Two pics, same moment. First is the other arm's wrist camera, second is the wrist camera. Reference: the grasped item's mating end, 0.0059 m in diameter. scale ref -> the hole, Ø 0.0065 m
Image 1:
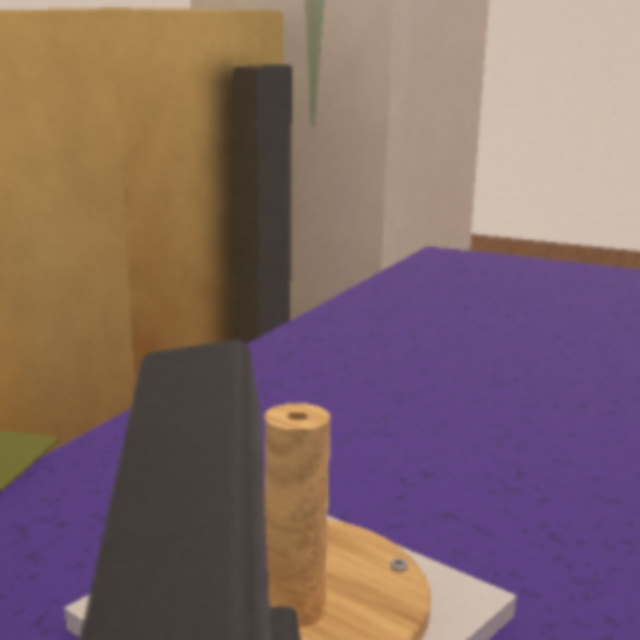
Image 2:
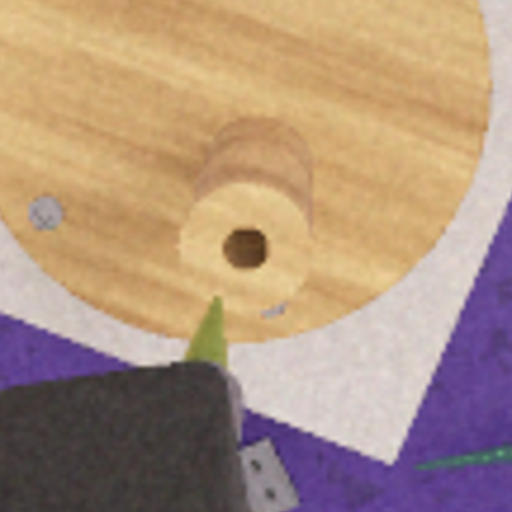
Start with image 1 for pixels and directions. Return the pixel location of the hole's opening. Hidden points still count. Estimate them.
(297, 416)

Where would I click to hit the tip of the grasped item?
(312, 127)

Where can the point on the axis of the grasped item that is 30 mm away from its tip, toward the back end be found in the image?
(314, 7)

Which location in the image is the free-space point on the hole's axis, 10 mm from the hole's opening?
(297, 384)

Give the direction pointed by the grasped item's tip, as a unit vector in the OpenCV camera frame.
[0.01, 0.93, 0.36]

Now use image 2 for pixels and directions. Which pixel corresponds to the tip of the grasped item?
(217, 301)

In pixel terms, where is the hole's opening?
(245, 248)

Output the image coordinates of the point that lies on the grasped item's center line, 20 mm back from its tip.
(207, 350)

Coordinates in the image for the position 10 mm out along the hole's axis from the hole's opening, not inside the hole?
(243, 263)

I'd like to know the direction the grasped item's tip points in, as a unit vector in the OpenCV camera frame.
[0.06, -0.23, 0.97]

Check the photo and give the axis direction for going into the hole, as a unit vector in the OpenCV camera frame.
[0.06, -0.23, 0.97]

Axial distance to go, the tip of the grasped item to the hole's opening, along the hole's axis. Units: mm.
81 mm

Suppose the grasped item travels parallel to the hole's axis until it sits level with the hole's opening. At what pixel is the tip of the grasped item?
(243, 169)

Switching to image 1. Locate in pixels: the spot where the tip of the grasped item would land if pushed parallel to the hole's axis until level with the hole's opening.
(308, 402)

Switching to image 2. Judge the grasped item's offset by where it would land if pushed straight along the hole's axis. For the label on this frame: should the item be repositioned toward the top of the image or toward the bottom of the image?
Bottom

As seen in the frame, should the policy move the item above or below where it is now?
Below

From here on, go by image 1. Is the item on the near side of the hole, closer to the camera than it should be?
No

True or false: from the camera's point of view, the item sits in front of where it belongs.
False
